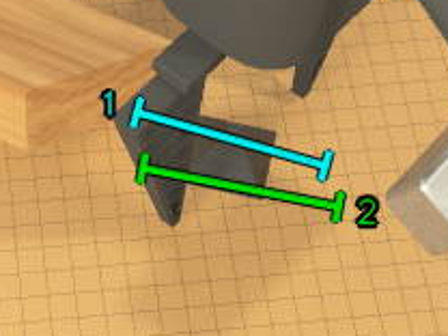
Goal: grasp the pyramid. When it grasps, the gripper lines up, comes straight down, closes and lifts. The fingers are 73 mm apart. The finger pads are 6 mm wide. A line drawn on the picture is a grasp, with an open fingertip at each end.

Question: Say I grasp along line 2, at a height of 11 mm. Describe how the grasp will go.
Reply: The fingers miss it, and close on air.
